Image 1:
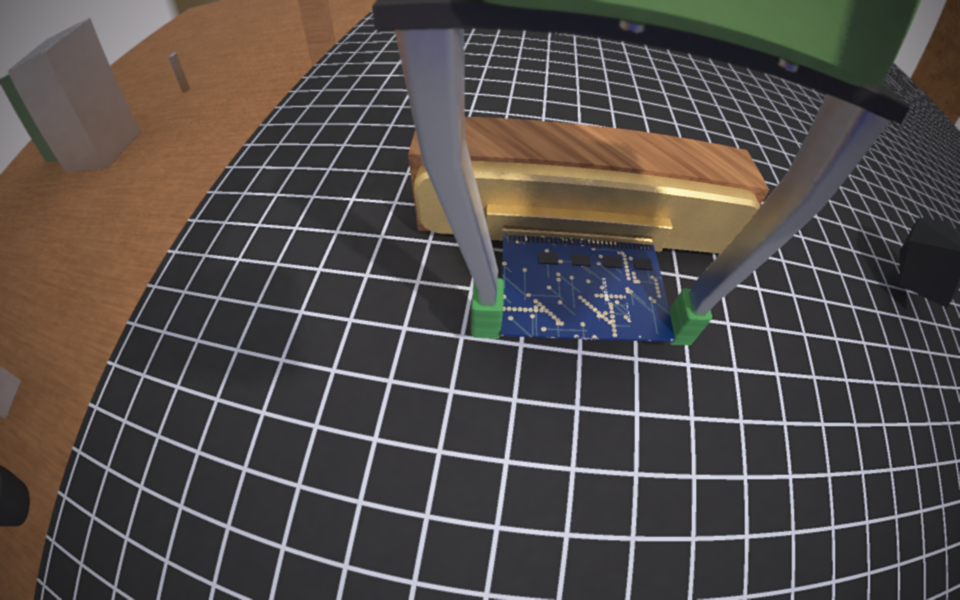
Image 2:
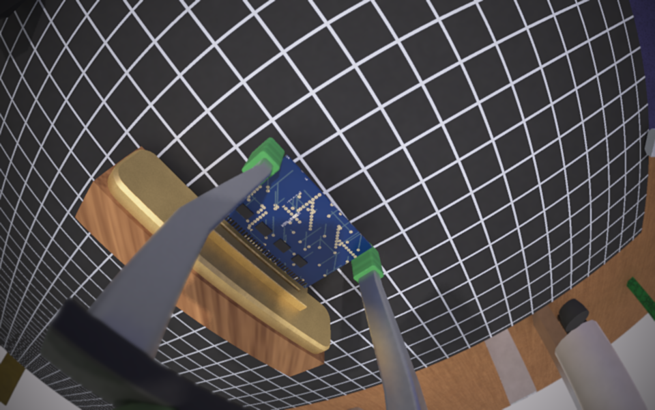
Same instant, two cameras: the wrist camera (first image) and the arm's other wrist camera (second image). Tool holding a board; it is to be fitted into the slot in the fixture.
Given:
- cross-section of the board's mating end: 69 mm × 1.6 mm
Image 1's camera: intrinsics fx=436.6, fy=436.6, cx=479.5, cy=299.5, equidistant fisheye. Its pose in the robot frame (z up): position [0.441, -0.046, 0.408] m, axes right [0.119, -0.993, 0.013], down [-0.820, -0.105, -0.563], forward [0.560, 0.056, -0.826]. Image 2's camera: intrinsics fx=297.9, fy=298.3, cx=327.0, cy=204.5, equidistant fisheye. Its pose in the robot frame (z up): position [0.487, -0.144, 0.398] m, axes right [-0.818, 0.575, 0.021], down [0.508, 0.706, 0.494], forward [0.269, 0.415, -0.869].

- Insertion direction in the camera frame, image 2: [-0.78, 0.55, 0.30]
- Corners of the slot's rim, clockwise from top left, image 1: x=505, y=226, x=650, y=237, x=649, y=240, x=505, y=229
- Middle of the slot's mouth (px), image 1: x=580, y=233
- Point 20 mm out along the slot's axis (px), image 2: x=284, y=239
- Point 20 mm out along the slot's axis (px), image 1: x=584, y=267
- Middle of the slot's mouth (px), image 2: x=259, y=257

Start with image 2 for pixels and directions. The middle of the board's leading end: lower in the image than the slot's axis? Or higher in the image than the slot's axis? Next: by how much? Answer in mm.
0.2 mm lower
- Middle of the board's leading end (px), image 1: x=580, y=239
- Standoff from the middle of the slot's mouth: 4.2 mm
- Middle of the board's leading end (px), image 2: x=264, y=254

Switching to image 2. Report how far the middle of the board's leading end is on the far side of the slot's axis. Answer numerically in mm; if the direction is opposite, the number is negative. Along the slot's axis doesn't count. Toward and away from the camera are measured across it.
0.1
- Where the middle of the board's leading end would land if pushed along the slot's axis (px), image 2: x=259, y=257
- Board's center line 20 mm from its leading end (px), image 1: x=585, y=275
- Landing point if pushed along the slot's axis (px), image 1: x=580, y=233

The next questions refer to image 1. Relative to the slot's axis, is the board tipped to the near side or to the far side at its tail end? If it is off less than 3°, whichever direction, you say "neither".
neither
